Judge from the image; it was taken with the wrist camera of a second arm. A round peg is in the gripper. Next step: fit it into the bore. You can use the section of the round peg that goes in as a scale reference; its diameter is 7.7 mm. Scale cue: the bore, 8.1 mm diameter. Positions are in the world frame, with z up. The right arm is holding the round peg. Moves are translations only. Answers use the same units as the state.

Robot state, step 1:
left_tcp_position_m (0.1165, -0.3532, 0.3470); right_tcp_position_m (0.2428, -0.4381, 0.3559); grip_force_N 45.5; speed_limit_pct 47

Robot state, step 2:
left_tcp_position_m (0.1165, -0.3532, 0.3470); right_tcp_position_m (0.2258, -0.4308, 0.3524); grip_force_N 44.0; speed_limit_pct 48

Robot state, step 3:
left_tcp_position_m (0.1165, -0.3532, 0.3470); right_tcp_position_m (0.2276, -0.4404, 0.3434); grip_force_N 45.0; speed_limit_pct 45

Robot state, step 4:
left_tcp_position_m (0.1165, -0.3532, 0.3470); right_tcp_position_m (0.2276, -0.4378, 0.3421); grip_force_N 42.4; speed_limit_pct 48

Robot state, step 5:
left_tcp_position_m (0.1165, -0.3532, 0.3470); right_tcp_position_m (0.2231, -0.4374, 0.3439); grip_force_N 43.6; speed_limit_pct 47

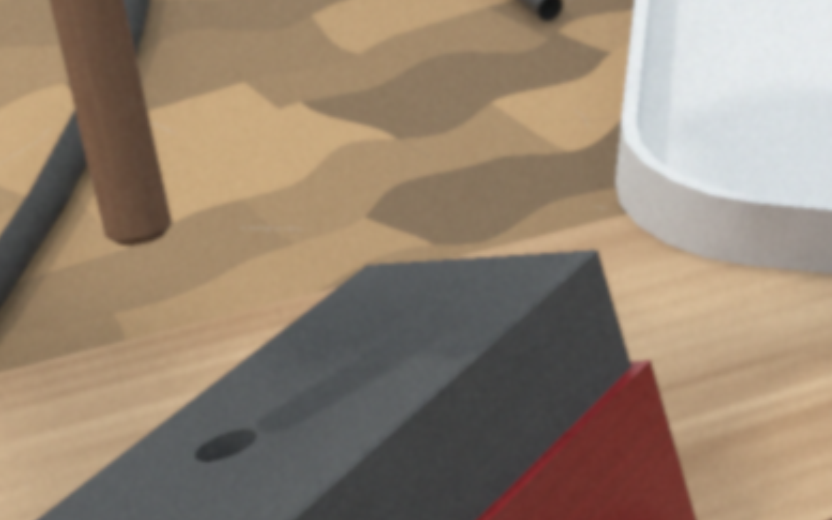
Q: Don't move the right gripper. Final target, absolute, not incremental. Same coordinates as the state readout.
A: (0.2231, -0.4374, 0.3439)
